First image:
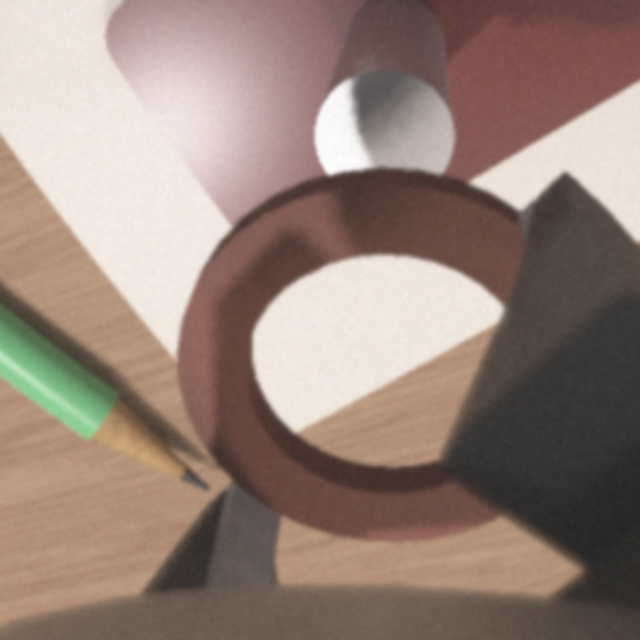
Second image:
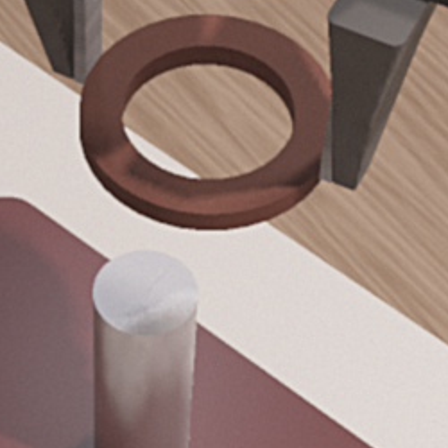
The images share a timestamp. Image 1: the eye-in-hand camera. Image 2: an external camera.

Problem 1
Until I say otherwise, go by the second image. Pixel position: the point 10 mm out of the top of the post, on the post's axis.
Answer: [146, 262]
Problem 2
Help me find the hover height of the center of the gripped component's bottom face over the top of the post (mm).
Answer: 44.1
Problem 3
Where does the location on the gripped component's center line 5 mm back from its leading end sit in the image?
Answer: [208, 111]
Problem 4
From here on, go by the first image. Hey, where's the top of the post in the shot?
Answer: [384, 137]
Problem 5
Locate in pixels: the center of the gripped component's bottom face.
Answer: [388, 358]
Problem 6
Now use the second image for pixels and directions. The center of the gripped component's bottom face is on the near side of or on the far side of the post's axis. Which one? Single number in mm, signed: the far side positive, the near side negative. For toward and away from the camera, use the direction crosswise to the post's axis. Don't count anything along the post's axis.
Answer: 4.9
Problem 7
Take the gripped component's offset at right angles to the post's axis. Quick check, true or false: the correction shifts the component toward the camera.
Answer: True
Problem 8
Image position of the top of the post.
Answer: [145, 292]
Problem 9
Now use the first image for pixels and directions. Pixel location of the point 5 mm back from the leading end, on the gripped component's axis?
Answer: [388, 382]
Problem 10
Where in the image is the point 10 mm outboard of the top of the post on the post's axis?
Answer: [382, 160]
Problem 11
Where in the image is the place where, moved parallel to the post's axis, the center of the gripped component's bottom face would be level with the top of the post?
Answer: [394, 206]
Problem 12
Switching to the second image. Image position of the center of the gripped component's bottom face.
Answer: [206, 129]
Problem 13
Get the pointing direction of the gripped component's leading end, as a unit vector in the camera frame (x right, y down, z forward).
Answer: [0.02, 0.54, 0.84]
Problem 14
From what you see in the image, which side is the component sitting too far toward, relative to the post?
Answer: The right
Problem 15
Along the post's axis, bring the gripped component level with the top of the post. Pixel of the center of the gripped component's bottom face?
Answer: [197, 274]
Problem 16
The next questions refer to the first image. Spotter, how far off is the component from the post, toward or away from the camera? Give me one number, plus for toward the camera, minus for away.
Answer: -11.0 mm
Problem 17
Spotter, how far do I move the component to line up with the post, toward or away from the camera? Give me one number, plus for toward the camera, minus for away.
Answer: +11.0 mm
